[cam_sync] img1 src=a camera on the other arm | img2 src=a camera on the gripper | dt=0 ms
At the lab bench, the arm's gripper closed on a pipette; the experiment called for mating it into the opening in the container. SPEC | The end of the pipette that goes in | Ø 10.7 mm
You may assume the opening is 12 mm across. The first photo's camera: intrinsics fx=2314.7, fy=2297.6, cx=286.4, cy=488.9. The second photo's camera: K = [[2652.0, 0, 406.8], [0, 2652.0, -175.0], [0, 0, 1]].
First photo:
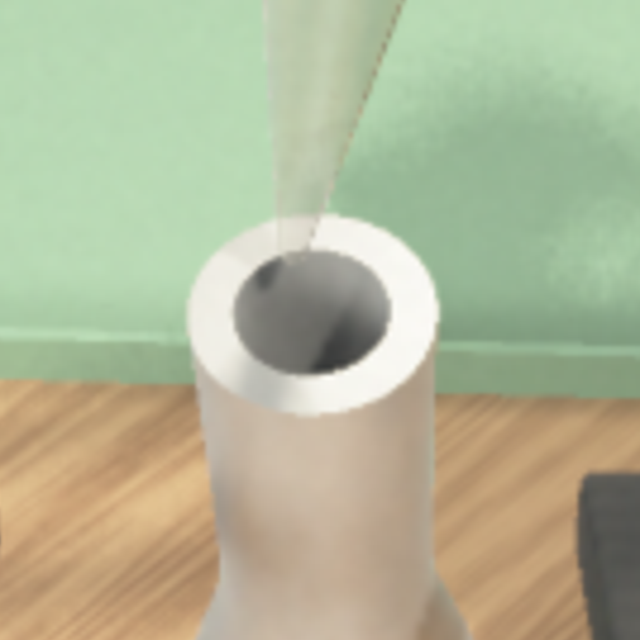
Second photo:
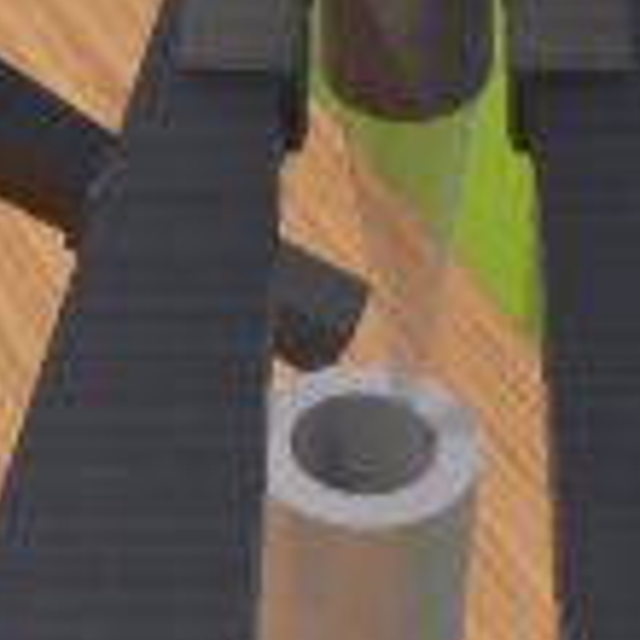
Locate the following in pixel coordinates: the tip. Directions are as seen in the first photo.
(292, 253)
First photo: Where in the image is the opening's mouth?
(312, 311)
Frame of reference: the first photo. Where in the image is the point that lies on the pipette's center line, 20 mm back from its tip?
(319, 77)
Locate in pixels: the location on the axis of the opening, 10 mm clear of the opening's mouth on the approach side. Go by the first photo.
(307, 228)
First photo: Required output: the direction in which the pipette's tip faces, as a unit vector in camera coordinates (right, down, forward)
[-0.09, 0.50, 0.86]
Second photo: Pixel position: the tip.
(407, 407)
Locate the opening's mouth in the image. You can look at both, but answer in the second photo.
(364, 443)
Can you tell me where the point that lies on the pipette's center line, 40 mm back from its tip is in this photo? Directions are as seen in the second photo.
(407, 18)
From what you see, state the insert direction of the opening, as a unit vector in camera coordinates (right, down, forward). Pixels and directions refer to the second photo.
[-0.06, 0.88, 0.48]
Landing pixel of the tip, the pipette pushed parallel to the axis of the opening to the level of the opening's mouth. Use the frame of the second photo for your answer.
(404, 439)
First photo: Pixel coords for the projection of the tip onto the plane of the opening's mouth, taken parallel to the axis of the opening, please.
(293, 280)
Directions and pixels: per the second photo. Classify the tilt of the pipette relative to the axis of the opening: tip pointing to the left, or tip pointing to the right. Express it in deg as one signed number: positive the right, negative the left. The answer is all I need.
3.1
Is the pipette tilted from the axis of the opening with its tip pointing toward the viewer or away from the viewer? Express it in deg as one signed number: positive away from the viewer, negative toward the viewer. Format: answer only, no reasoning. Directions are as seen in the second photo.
7.2
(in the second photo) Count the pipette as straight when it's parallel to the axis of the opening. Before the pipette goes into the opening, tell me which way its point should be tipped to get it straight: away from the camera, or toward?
Toward
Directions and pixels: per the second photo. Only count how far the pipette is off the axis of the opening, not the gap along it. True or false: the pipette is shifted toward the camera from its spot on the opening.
False
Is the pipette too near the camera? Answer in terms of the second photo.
No
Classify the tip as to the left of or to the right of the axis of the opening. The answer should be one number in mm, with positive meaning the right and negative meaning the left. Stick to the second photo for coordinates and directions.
3.2
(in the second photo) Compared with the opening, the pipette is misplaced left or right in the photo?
Right
